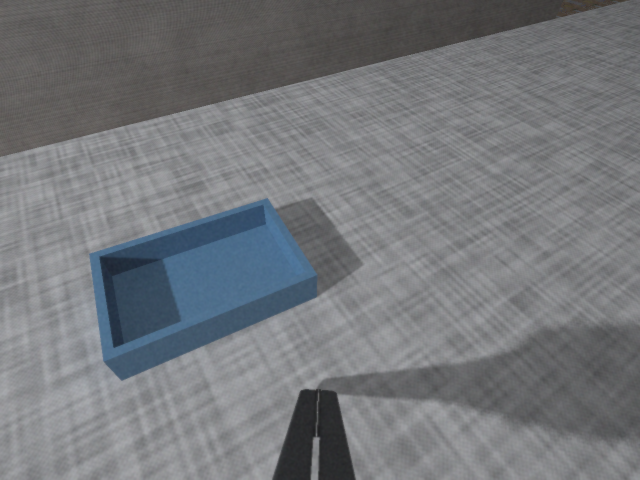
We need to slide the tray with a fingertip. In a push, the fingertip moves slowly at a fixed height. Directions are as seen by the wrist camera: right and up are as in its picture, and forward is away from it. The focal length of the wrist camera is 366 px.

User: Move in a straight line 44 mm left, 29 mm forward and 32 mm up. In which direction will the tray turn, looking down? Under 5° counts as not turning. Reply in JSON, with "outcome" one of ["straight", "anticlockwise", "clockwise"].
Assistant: {"outcome": "straight"}
